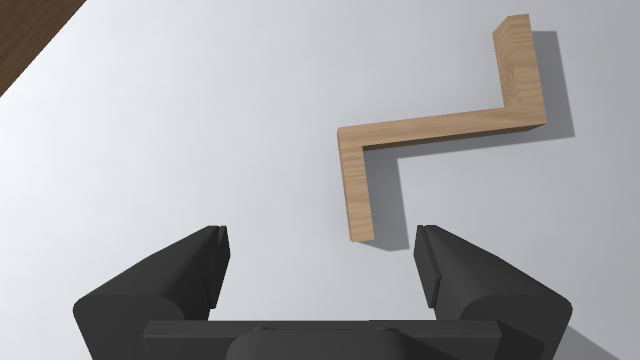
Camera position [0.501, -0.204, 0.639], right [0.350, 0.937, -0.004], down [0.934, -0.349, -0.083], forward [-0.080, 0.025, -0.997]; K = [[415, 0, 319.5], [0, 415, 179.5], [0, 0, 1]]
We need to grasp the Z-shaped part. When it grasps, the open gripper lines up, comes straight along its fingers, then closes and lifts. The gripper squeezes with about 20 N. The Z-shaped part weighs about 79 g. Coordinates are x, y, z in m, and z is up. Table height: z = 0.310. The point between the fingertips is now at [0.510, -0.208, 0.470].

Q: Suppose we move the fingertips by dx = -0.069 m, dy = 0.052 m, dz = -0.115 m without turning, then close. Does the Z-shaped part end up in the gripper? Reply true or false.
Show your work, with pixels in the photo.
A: Open fingertips: [303, 109] and [411, 109]
Their height above the table: 0.045 m
Way in: clear.
Between the pads: nothing. They close 0.021 m to the side of it.
Answer: false

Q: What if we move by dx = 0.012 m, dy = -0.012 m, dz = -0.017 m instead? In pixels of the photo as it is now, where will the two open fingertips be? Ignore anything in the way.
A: [220, 272] and [390, 272]

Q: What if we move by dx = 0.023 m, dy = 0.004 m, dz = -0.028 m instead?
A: [267, 278] and [428, 278]

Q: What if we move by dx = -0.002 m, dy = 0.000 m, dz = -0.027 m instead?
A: [239, 231] and [400, 231]

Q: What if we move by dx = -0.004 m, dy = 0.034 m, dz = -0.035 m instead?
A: [307, 203] and [460, 203]
